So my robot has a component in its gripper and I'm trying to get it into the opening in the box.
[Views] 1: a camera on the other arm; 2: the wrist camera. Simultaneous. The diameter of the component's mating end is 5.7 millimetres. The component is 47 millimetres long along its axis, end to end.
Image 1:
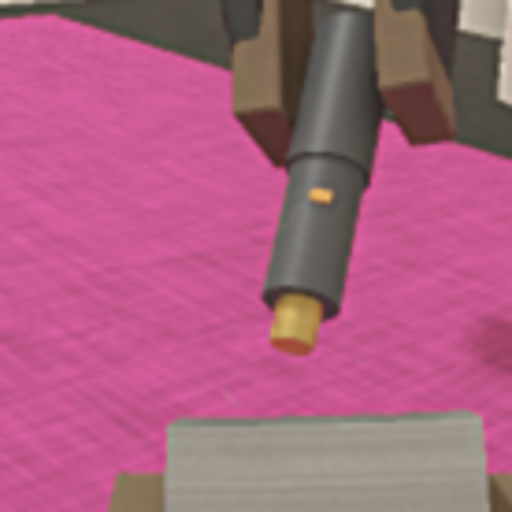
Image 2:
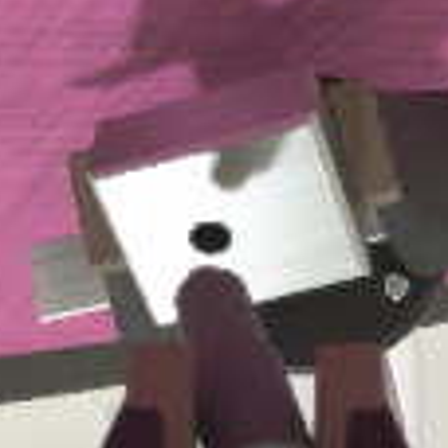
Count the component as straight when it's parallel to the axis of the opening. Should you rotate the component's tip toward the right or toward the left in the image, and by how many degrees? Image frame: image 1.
Toward the right, 12.4°

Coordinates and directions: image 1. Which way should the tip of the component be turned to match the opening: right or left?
Right

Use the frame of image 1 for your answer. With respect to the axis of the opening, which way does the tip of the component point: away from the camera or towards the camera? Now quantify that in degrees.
5.5° towards

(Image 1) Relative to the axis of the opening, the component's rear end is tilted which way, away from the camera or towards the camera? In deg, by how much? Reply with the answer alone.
5.5° away

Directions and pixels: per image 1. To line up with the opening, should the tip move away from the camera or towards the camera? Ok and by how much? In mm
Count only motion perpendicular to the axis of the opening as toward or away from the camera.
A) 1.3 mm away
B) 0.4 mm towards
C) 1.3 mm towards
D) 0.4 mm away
C
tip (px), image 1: (291, 346)
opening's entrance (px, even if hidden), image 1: (292, 441)
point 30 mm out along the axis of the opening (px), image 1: (286, 206)
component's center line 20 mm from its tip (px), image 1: (321, 204)
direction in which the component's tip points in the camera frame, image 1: [-0.18, 0.80, -0.57]
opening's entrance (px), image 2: (210, 237)
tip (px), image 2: (205, 280)
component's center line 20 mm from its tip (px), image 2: (228, 355)
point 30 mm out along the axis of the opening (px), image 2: (201, 374)
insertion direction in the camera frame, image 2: [0.01, -0.36, 0.93]
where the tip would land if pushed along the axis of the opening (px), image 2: (208, 230)
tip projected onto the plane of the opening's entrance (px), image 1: (294, 443)

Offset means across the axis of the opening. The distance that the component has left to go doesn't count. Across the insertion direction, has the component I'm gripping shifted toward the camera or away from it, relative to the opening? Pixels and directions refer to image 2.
It has shifted toward the camera.

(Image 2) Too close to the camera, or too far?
Too close.
